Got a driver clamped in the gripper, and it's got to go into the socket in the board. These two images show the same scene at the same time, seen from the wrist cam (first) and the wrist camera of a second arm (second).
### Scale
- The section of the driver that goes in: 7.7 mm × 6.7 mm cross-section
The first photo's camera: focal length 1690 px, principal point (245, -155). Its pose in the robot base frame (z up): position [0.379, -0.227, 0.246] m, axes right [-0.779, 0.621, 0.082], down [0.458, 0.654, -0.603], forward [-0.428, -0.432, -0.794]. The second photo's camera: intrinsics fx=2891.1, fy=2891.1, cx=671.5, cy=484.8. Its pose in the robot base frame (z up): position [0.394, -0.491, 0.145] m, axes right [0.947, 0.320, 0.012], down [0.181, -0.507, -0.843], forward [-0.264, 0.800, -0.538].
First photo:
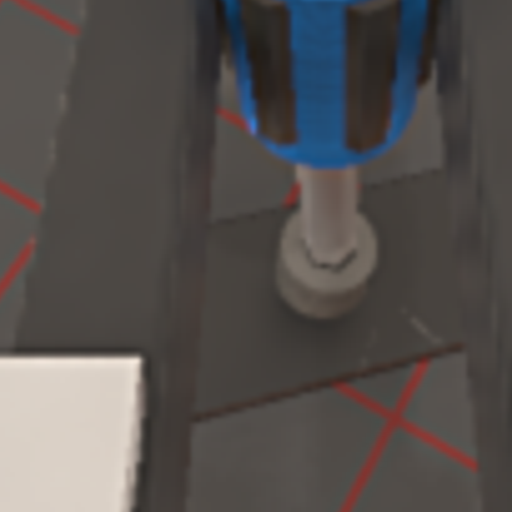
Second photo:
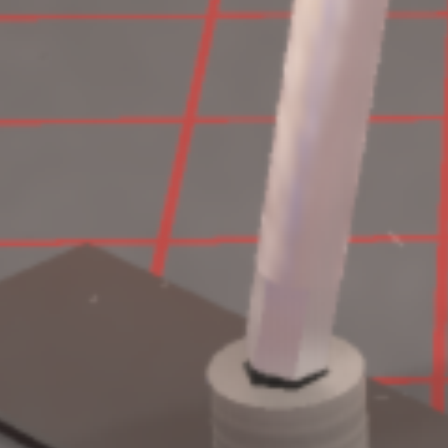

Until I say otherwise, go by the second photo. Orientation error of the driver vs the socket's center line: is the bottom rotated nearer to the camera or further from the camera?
Further
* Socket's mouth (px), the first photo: (329, 246)
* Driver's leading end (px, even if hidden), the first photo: (329, 242)
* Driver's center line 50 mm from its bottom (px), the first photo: (328, 132)
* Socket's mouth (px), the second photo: (286, 368)
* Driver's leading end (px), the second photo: (284, 361)
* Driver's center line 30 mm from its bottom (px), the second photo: (331, 65)
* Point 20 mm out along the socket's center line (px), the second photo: (272, 169)
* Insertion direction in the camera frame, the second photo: [-0.01, 0.84, 0.54]
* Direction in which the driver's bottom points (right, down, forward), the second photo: [-0.21, 0.81, 0.55]
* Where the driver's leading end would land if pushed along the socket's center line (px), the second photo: (284, 368)
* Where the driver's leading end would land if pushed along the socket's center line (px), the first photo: (329, 245)
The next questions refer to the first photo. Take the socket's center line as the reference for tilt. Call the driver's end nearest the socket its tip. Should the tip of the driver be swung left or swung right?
It should be swung left.
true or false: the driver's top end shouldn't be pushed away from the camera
false
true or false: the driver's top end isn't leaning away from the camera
true
